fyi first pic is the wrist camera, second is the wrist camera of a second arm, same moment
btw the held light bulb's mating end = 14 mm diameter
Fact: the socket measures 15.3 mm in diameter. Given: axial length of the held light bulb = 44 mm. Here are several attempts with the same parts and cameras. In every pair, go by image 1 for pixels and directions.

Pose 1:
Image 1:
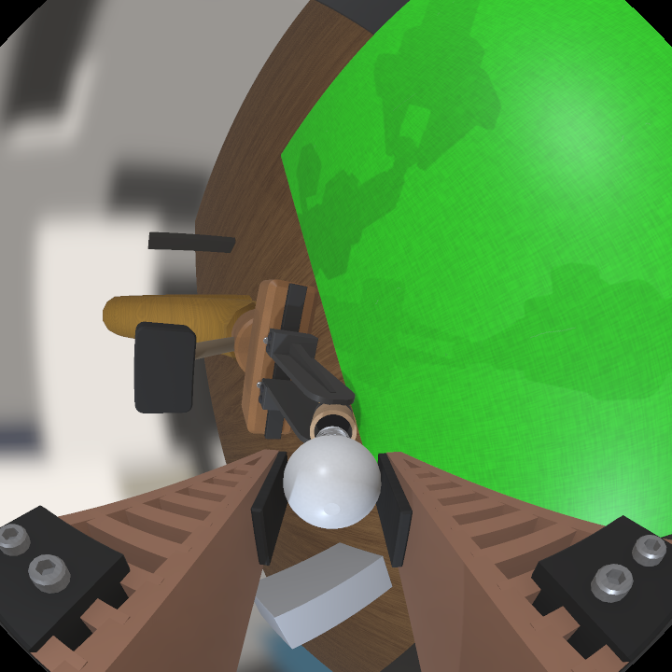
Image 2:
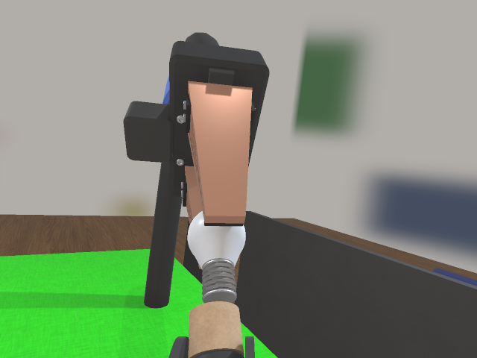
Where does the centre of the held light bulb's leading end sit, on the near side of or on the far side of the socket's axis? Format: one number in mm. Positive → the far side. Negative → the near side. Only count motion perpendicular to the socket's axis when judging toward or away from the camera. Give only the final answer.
+2

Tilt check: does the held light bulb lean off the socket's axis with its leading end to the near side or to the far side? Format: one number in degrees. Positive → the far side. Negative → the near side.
-1

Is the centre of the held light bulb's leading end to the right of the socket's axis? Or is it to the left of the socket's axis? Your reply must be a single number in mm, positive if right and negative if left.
0

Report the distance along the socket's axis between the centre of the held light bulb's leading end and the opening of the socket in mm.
5 mm

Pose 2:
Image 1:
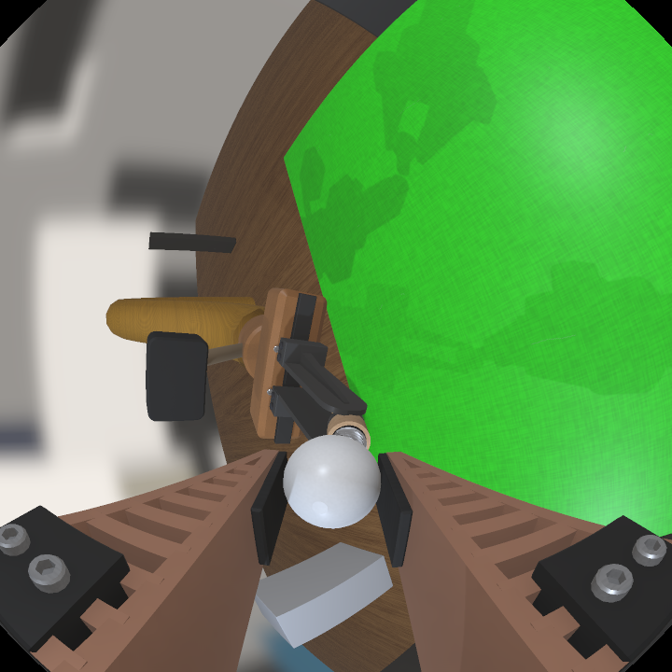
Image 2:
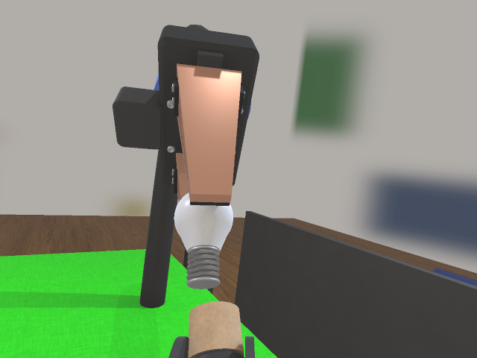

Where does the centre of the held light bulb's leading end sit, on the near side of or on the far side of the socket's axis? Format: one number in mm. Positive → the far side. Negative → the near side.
-4

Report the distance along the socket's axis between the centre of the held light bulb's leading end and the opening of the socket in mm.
11 mm

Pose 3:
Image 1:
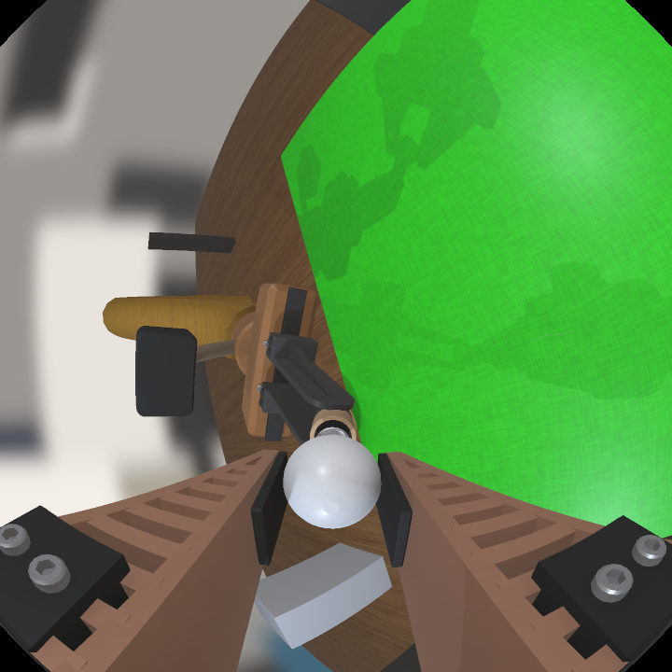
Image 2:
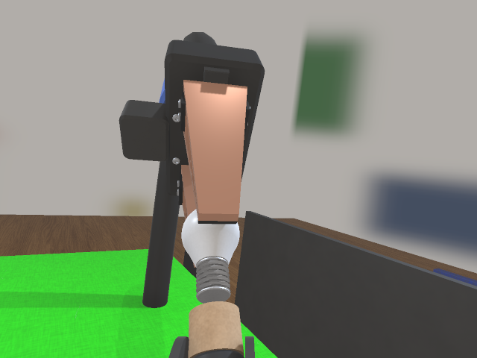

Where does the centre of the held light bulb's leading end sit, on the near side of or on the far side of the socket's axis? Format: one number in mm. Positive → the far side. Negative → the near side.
0

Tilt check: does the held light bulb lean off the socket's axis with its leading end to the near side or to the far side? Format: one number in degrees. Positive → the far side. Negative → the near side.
0

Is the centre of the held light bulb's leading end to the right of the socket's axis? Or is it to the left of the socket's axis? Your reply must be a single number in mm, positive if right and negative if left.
0

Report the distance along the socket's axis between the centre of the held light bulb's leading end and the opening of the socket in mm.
6 mm

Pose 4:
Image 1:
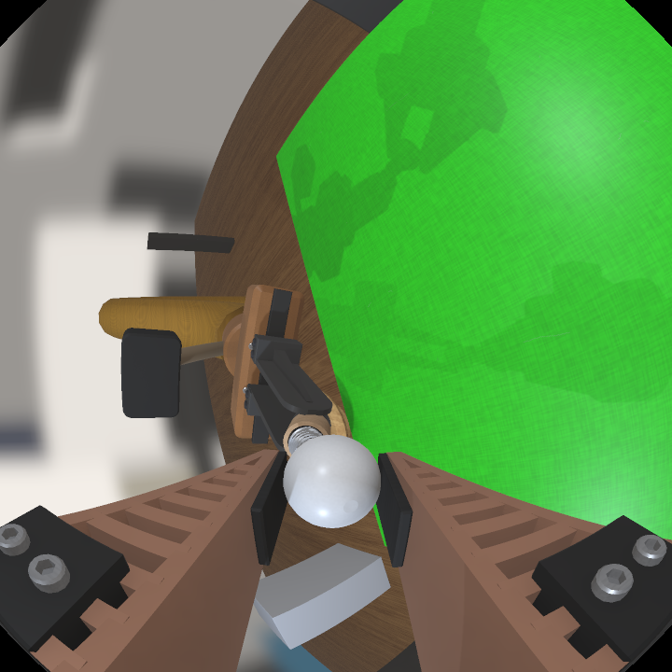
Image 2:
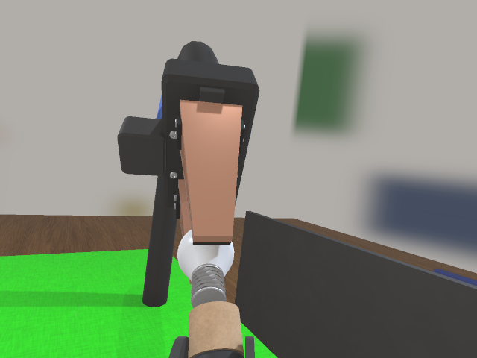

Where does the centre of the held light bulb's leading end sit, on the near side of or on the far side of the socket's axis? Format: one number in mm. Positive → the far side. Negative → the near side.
-2

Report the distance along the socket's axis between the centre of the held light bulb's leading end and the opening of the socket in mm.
4 mm

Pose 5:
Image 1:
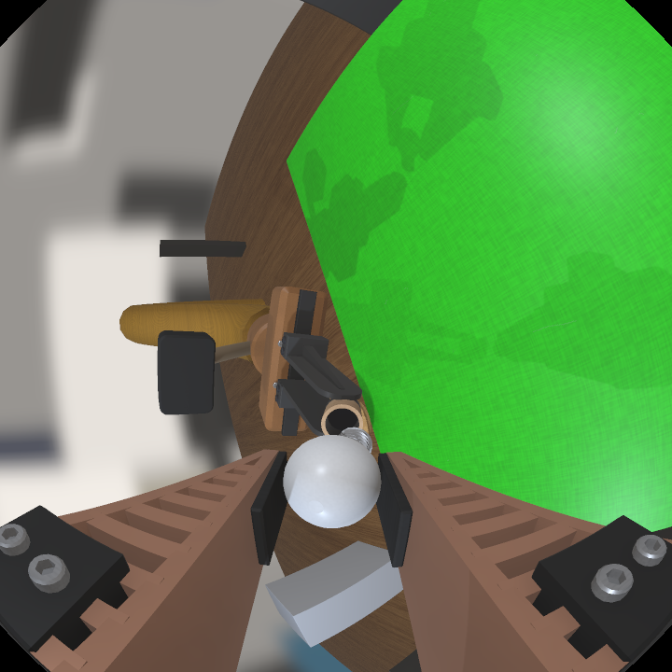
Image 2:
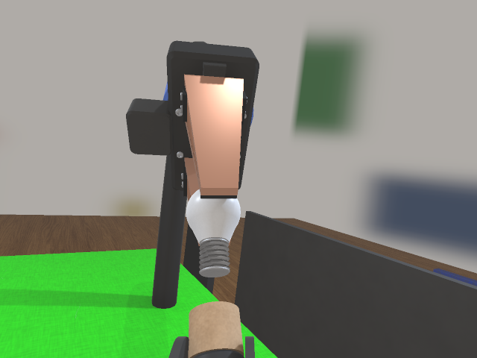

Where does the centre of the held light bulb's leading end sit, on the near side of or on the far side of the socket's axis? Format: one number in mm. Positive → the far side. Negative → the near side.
+1

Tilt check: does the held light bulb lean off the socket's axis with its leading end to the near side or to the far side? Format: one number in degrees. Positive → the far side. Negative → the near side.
-1

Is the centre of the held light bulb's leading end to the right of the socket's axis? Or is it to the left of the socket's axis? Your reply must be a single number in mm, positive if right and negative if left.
+5

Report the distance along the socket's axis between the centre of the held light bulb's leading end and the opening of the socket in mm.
19 mm
